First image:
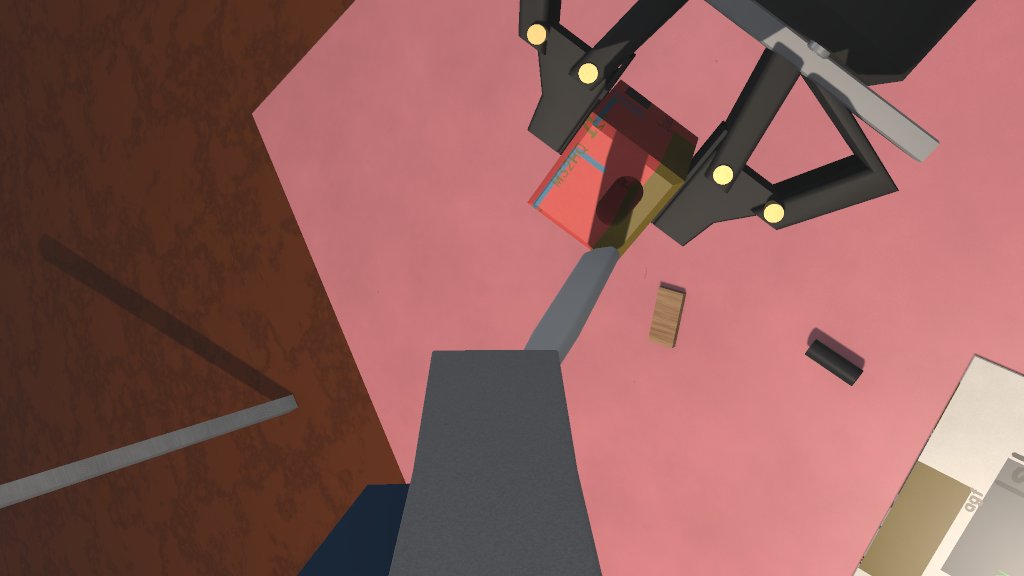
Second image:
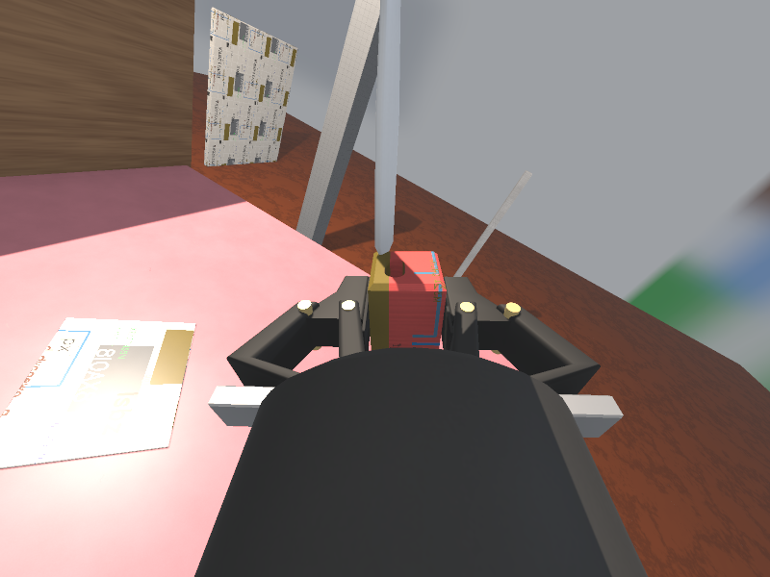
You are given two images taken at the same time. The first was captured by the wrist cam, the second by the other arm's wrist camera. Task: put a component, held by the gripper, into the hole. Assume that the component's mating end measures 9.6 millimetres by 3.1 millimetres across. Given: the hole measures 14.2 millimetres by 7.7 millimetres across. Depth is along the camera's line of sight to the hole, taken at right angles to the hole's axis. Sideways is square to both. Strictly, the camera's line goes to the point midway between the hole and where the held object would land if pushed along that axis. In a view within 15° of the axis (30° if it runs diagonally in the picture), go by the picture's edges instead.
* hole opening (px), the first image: (619, 201)
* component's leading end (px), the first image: (603, 250)
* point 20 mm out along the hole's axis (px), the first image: (603, 231)
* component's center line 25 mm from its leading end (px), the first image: (582, 287)
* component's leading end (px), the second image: (383, 252)
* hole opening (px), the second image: (394, 267)
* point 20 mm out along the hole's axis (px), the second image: (395, 216)
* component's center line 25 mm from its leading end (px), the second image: (385, 192)
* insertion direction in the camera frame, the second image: [0.01, 0.83, 0.55]
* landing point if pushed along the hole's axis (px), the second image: (383, 252)
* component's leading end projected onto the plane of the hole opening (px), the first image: (604, 250)
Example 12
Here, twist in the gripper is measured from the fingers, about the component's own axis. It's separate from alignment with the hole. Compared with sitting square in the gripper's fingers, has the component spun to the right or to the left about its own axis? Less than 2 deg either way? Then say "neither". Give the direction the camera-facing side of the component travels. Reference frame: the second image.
right
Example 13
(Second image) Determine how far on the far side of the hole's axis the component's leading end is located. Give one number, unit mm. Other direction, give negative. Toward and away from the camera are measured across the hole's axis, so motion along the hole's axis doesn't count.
13.1
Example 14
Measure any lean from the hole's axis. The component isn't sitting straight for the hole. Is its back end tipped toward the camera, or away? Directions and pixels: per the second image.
Toward
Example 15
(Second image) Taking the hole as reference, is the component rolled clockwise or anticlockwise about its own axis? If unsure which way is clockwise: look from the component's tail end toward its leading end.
clockwise
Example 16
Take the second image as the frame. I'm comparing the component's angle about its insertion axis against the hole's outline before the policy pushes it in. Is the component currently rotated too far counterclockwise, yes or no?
No.
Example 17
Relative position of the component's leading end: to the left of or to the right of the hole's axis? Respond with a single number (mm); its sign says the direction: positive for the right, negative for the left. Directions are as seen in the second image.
-4.4
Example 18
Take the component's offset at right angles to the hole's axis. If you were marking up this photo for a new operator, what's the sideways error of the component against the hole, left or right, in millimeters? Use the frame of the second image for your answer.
Left, 4.4 mm
